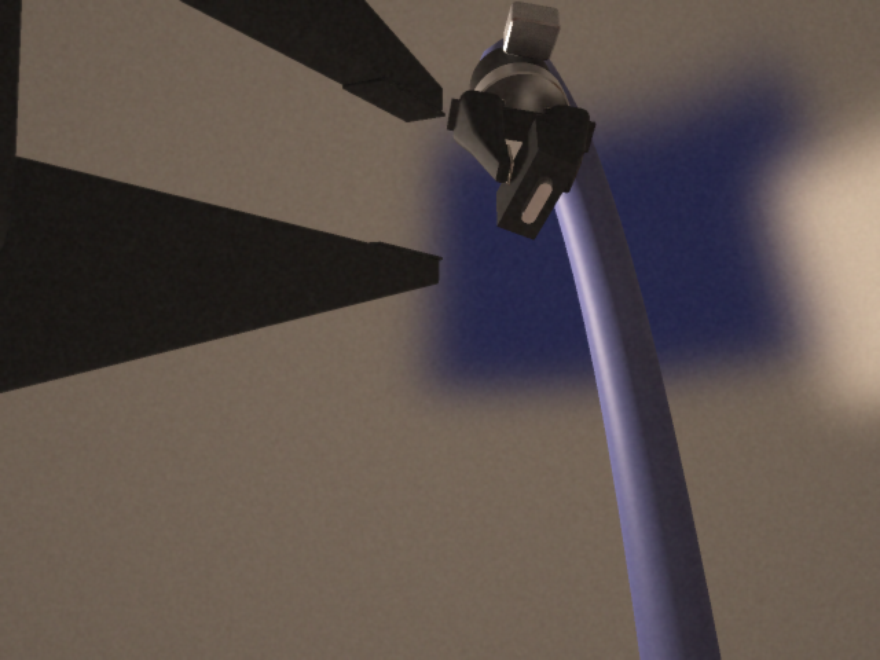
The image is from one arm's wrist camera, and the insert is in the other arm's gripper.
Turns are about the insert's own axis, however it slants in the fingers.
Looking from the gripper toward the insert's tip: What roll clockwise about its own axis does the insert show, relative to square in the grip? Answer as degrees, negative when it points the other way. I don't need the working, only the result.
-12.3
